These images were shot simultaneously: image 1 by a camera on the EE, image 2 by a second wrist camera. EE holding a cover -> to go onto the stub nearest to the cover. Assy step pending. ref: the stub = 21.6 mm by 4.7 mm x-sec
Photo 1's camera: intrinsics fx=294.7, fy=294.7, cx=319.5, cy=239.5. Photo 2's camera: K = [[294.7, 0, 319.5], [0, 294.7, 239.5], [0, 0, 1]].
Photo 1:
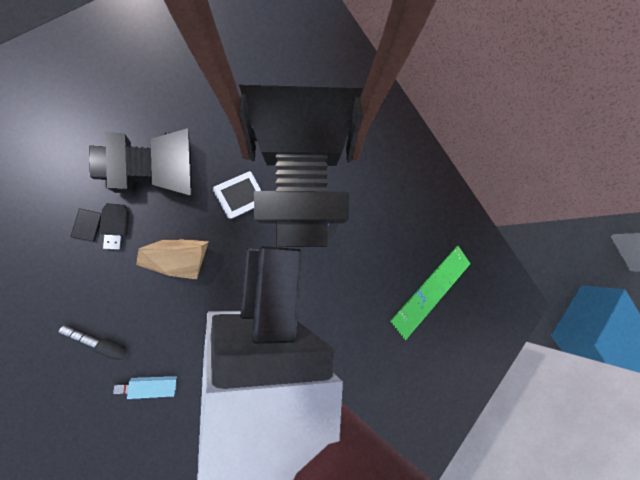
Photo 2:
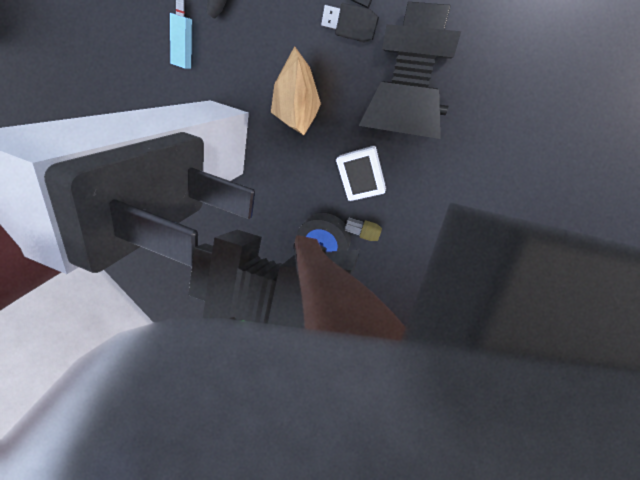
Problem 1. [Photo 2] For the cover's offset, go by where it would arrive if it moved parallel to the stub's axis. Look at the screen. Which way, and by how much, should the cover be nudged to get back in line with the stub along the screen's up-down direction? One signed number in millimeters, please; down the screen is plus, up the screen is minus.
-8.5 mm

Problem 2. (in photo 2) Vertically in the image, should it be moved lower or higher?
Higher

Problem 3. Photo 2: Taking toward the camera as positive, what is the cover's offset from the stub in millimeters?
-6.0 mm

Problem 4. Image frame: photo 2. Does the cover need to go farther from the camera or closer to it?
Closer to the camera, by 6.0 mm.

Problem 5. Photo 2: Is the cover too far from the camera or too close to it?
Too far from the camera, by 6.0 mm.

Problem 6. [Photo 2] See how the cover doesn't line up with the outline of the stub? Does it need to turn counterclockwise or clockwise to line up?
counterclockwise

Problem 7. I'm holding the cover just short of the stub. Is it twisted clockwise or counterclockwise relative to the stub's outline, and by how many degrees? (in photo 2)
Clockwise, 17 degrees.

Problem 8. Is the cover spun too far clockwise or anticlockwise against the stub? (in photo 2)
clockwise

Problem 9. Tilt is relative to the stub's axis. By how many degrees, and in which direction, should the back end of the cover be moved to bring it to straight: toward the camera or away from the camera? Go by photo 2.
4°, away from the camera

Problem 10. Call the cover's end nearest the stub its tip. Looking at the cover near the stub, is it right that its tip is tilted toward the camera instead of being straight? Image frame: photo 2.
No

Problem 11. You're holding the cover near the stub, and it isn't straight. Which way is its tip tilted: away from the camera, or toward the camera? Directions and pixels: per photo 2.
away

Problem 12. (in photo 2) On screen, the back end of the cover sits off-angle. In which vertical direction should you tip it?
Down

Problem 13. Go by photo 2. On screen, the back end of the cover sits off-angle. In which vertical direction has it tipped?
Up
